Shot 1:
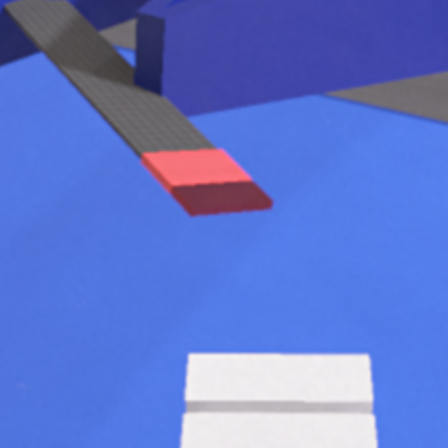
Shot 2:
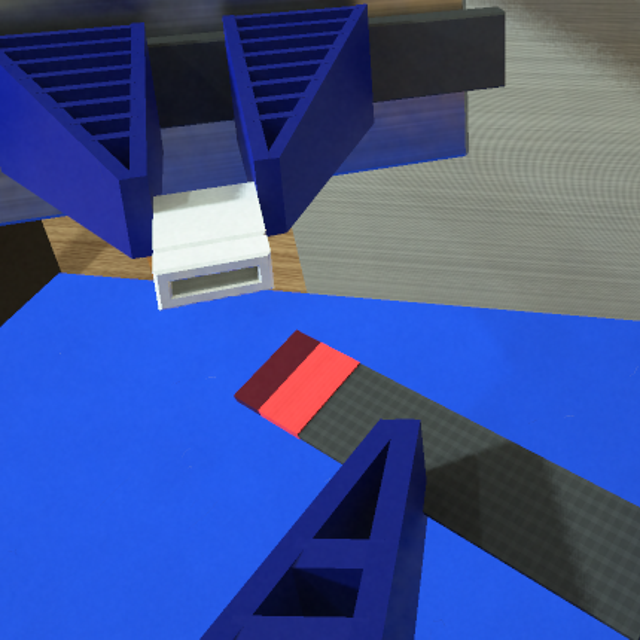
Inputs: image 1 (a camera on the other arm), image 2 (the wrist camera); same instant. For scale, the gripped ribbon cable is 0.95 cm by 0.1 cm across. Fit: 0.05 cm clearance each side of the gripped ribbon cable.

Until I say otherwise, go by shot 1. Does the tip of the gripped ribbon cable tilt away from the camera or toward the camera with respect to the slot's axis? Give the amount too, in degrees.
Toward, 1.5°

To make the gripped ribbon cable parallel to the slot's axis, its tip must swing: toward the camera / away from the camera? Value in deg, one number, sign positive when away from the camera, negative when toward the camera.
1.5

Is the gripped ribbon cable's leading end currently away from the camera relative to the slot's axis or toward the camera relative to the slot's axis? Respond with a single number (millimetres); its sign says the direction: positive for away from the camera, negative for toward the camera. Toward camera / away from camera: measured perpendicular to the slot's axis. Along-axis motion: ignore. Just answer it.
0

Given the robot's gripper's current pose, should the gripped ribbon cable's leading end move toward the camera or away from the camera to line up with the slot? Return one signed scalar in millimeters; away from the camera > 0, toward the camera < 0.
0
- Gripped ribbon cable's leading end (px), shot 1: (233, 208)
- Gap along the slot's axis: 20 mm

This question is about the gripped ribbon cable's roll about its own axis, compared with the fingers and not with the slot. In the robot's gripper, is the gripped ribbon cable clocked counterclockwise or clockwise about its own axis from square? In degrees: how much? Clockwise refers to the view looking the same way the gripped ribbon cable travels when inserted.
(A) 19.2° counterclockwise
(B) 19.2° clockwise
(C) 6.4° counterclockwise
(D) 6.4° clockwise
A

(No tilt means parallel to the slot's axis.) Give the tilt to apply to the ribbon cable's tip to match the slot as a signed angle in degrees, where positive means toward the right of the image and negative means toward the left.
-33.3°

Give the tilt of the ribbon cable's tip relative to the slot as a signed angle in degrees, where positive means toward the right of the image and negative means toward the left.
+33.3°
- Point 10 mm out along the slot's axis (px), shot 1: (278, 289)
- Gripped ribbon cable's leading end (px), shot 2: (267, 364)
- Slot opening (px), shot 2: (215, 281)
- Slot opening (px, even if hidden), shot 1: (278, 376)
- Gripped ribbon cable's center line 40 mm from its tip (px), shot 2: (574, 536)

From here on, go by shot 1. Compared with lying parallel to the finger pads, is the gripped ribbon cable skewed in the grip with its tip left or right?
Right

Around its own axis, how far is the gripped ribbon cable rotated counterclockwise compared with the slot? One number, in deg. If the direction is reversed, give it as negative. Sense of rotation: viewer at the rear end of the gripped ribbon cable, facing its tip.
19.7
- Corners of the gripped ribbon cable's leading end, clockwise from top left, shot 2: (296, 329), (299, 335), (236, 401), (233, 395)
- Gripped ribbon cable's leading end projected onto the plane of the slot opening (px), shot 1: (225, 372)
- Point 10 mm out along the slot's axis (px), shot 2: (220, 324)
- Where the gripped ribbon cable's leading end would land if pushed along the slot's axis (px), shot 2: (250, 272)
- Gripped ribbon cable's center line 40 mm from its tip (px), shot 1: (59, 29)

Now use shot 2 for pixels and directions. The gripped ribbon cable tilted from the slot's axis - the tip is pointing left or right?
Left
